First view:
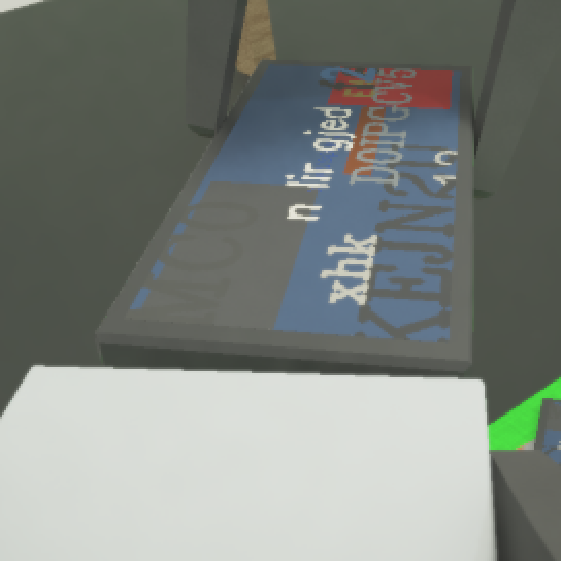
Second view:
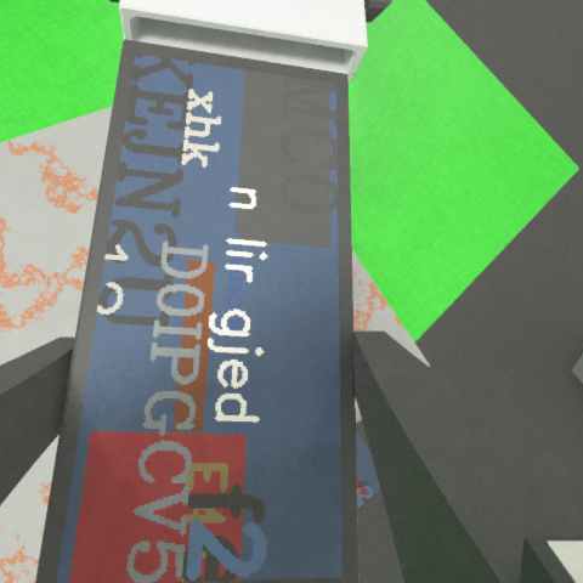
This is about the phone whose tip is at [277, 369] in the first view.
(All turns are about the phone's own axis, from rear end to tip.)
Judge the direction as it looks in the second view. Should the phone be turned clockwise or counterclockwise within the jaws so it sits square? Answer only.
Counterclockwise
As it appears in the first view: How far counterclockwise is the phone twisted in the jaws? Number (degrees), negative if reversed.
12
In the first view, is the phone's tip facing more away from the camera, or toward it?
Toward
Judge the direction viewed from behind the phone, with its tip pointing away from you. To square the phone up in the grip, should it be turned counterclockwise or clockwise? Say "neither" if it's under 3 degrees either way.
Counterclockwise
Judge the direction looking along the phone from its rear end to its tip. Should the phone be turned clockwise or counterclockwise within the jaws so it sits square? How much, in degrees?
12 degrees counterclockwise
